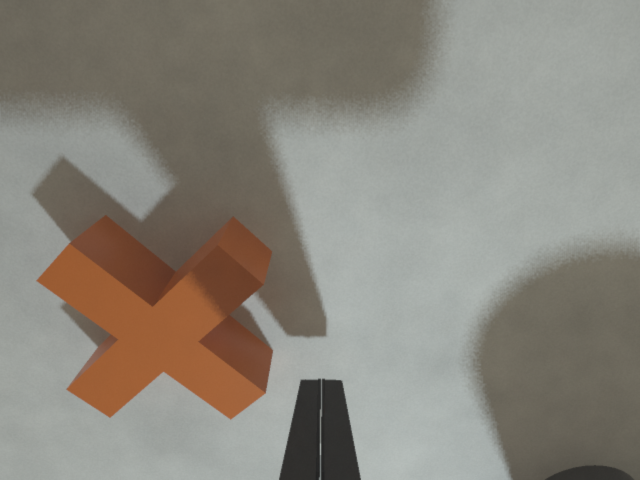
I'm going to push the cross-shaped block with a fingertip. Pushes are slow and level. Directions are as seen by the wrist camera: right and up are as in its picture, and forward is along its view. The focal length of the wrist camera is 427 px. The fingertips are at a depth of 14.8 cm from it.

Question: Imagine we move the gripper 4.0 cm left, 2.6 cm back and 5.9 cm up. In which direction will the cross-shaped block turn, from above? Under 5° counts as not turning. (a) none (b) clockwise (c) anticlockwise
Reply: c

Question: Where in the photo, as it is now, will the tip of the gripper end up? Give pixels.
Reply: (180, 212)

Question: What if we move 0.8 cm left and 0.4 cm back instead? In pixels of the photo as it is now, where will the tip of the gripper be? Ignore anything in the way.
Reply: (296, 390)
